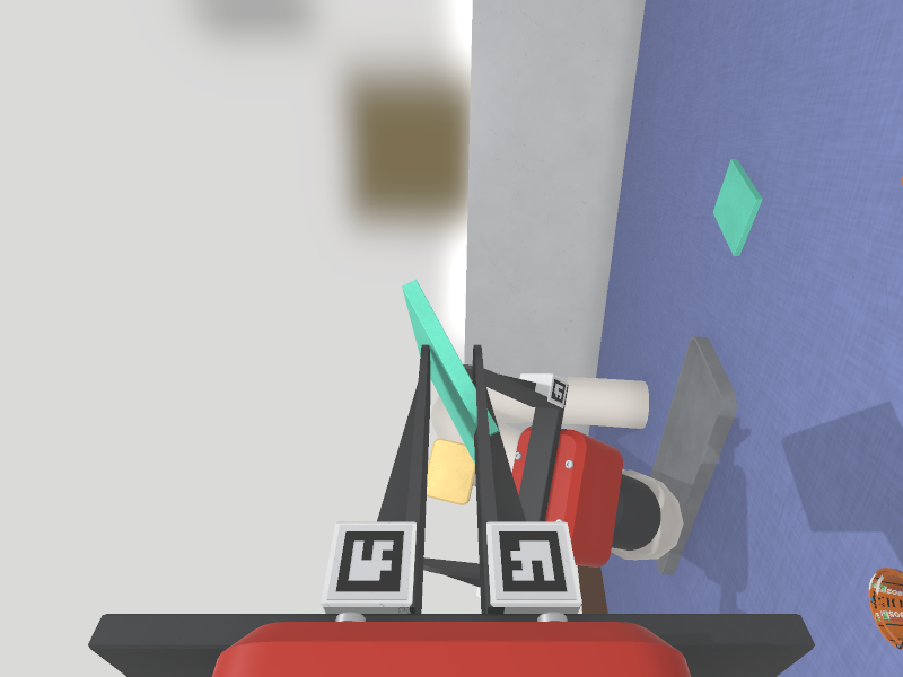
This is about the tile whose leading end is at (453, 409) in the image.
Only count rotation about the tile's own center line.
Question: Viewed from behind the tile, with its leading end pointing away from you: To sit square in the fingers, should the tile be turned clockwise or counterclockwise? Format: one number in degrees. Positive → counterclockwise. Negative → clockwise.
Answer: -27
